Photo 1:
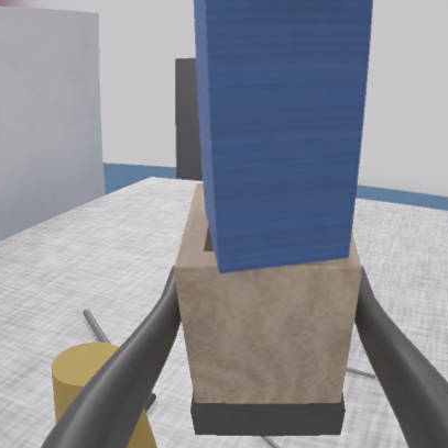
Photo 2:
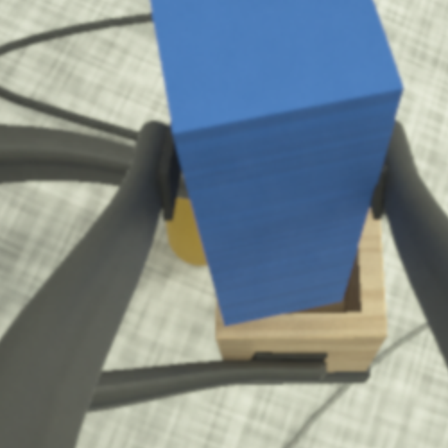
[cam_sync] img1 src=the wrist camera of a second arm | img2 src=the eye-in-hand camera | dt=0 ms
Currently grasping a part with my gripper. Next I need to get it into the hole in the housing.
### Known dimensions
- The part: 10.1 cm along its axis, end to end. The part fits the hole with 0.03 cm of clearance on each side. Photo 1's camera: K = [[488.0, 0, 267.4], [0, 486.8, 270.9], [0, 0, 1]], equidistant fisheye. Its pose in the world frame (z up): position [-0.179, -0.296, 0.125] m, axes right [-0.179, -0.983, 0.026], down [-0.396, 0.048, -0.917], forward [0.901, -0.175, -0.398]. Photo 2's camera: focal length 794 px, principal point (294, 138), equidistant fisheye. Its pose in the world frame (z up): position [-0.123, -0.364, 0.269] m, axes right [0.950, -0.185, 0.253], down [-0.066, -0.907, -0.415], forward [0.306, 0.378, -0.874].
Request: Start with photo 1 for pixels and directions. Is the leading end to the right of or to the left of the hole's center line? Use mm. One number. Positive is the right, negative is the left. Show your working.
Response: Leading end at (271, 230), hole at (267, 218)
Gap along the axis ≈ 0.9 mm
Pushed straight in, it lands at (271, 233)
Its miss has a component of 3.5 px to the right
Scale that way ≈ 4.13 px/mm
Offset = 3.5 / 4.13 = 0.8 mm
So: +0.8
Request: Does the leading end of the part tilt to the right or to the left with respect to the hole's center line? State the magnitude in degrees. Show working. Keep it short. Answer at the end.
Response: Leading end at (271, 230)
50 mm back along its center line: (273, 12)
If it were straight, that would be at (272, 12)
The difference has a component of 1.3 px to the right
At about 5.23 px/mm, that's 1.3 / 5.23 = 0.2 mm
Its back end leans asin(0.2 / 50) = 0° that way
So: 0°
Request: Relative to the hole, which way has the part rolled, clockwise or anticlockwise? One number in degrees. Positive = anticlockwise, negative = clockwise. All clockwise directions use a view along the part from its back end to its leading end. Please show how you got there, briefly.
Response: Across its leading end, its midline runs from (211, 237) to (328, 224)
Matched to the hole, that would run from (210, 230) to (331, 231)
So it's rolled about 12° anticlockwise
So: +12
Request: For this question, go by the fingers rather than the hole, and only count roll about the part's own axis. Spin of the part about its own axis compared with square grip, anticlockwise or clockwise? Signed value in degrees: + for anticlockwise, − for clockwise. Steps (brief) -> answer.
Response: Across its leading end, its midline runs from (211, 237) to (328, 224)
Square in the fingers, that would run from (210, 230) to (331, 231)
So it's rolled about 12° anticlockwise
So: +12
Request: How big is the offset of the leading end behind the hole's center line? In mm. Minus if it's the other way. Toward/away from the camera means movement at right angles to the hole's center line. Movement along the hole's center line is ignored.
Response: -7.2
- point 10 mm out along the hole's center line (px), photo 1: (267, 182)
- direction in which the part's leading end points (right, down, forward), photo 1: [-0.01, 0.80, 0.60]
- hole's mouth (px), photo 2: (299, 256)
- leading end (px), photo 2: (270, 258)
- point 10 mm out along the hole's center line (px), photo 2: (301, 242)
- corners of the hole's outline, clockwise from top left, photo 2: (240, 201), (356, 200), (362, 312), (240, 314)
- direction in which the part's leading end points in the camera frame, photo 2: [-0.02, 0.45, 0.90]
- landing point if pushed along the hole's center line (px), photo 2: (270, 259)
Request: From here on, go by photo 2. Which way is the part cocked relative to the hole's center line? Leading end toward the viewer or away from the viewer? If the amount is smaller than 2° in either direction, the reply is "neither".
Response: neither
